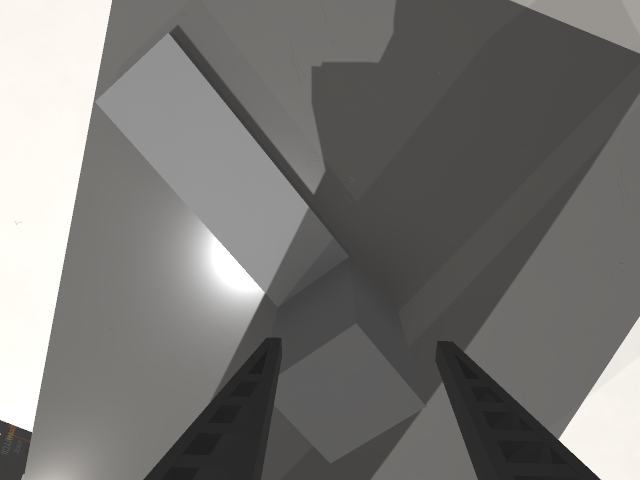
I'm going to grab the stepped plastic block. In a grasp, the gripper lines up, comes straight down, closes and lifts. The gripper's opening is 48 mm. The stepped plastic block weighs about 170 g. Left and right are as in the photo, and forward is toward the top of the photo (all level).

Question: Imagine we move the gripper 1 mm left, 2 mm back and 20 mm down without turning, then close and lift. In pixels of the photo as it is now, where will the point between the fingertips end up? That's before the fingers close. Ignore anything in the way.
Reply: (353, 321)

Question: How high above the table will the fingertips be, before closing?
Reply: 68 mm

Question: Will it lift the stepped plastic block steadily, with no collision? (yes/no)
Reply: no
